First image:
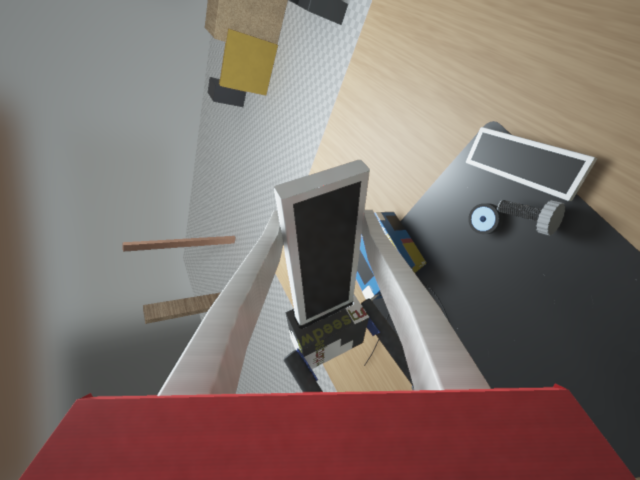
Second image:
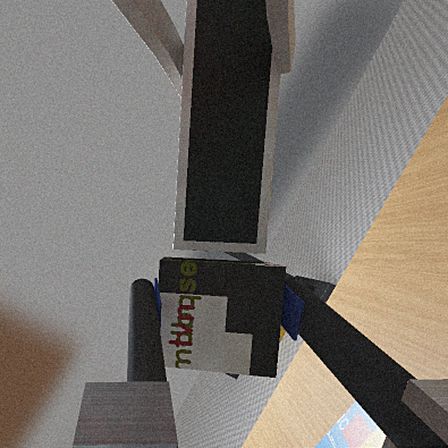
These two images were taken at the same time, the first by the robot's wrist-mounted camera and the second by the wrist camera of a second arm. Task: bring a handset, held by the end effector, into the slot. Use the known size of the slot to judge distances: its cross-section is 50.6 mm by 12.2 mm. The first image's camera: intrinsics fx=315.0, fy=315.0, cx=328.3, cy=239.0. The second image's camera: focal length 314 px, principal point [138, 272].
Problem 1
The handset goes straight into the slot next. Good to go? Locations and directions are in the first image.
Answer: Yes. It's lined up and straight, so slide it straight in.
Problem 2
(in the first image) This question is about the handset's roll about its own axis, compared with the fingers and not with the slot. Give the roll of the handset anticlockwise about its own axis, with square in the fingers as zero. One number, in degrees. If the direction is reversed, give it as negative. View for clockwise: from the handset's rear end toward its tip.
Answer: +25.9
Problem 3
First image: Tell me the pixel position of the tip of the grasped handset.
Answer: [324, 307]
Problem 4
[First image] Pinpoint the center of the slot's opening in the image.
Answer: [324, 310]
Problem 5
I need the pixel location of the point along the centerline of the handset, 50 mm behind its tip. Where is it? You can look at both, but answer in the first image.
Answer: [324, 273]
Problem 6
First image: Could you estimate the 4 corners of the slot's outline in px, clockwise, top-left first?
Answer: [294, 317], [347, 292], [354, 304], [300, 329]
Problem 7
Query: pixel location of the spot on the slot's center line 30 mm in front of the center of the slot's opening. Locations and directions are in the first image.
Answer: [324, 292]
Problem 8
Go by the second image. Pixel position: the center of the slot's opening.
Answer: [216, 260]
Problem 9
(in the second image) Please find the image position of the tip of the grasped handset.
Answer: [217, 251]
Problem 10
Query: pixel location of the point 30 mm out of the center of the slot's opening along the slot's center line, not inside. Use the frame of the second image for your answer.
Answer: [220, 205]
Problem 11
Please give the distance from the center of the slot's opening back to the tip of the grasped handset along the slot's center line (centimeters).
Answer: 0.52 cm
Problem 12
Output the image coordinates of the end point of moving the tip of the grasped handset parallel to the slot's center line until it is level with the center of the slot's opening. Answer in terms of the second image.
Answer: [217, 260]
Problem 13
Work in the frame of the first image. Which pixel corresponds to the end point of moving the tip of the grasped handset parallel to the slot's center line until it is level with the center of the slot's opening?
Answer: [324, 310]
